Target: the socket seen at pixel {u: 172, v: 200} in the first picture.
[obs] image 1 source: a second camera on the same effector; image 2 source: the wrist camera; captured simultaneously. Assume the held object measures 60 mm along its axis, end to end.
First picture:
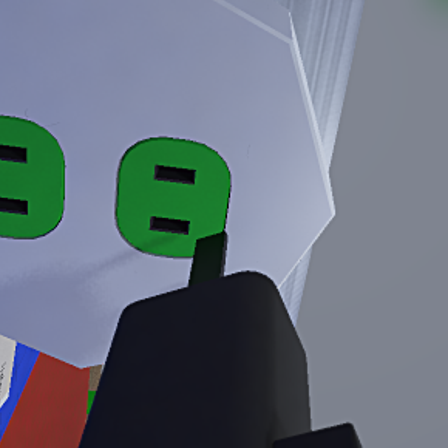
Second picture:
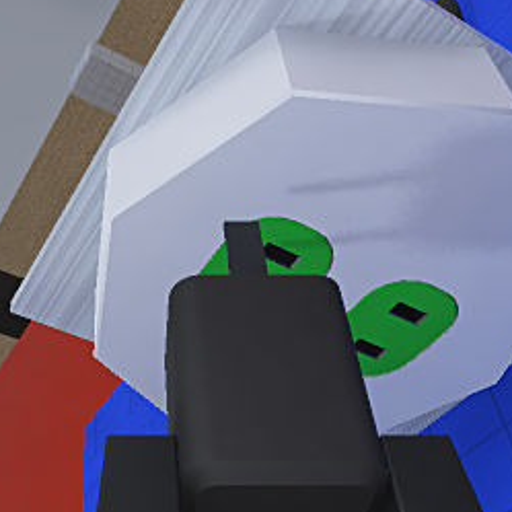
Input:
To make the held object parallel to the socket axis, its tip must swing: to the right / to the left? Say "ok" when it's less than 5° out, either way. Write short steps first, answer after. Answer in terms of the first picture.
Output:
Tip at (223, 261)
30 mm back along its center line: (209, 384)
If it were straight, that would be at (209, 384)
The difference has a component of 0.0 px to the right
At about 6.27 px/mm, that's 0.0 / 6.27 = 0.0 mm
Its tail end leans asin(0.0 / 30) = 0° that way
Final answer: ok
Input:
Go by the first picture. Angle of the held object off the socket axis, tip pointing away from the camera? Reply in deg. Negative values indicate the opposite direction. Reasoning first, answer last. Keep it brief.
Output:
Tip at (223, 261)
30 mm back along its center line: (209, 384)
If it were straight, that would be at (209, 384)
The difference has a component of 0.0 px further from the camera
At about 4.65 px/mm, that's 0.0 / 4.65 = 0.0 mm
Its tail end leans asin(0.0 / 30) = 0° that way
Final answer: 0
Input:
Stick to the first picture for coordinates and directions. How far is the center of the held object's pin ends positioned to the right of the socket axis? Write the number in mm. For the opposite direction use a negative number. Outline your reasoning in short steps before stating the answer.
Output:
Tip at (223, 261), socket at (172, 200)
Gap along the axis ≈ 7.2 mm
Pushed straight in, it lands at (226, 239)
Its miss has a component of 60.4 px to the right
Scale that way ≈ 4.68 px/mm
Offset = 60.4 / 4.68 = 12.9 mm
Final answer: 12.9
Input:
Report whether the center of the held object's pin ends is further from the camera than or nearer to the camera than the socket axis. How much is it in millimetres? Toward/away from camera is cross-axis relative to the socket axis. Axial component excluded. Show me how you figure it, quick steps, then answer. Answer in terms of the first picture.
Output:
The first picture: tip at (223, 261), socket at (172, 200)
The second picture: tip at (236, 250), socket at (261, 277)
Let g be the gap along the axis, d the offset away from the first picture's camera, and s the offset to the right in the first picture
s ≈ 12.9 mm
In the first picture it looks 9.2 mm out along the axis: 0.57 g + 0.82 d - 0.07 s = 9.2
In the second picture it looks -5.8 mm out along the axis: 0.67 g - 0.51 d - 0.53 s = -5.8
Solving: g = 7.1 mm, d = 7.4 mm
Final answer: 7.4 mm further
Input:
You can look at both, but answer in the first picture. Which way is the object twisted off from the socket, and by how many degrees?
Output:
Counterclockwise, 28°
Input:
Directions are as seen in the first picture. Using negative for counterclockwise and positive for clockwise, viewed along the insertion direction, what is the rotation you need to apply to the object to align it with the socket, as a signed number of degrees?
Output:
+28°
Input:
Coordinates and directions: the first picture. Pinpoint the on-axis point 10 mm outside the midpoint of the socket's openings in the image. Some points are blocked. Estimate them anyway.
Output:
(164, 229)
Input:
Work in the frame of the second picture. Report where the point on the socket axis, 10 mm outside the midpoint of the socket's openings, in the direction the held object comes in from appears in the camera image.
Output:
(267, 310)
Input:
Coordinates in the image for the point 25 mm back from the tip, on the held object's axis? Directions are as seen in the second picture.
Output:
(250, 346)
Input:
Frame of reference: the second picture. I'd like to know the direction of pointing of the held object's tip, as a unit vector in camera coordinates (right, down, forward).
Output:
[0.00, -0.77, 0.64]
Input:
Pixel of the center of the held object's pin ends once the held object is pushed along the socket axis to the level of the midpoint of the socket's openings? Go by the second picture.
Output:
(233, 226)
